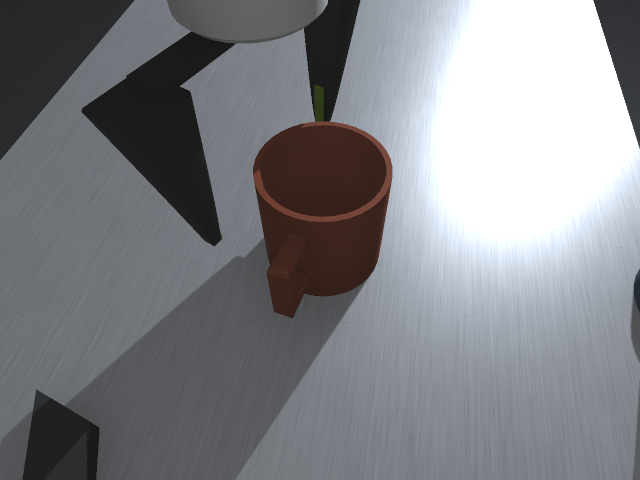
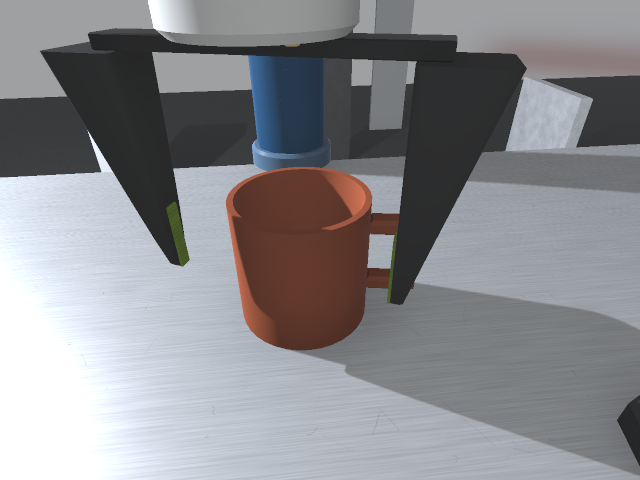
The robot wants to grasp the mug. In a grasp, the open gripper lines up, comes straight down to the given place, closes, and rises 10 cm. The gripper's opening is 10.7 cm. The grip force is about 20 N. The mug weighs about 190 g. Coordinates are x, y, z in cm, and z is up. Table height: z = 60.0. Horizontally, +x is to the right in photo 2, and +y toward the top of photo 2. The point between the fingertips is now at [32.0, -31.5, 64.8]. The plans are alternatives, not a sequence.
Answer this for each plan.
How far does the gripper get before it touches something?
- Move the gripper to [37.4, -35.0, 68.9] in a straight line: All the way
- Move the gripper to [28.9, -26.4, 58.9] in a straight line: About 3.7 cm
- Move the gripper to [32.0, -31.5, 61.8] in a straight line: All the way
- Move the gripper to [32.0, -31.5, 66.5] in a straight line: All the way
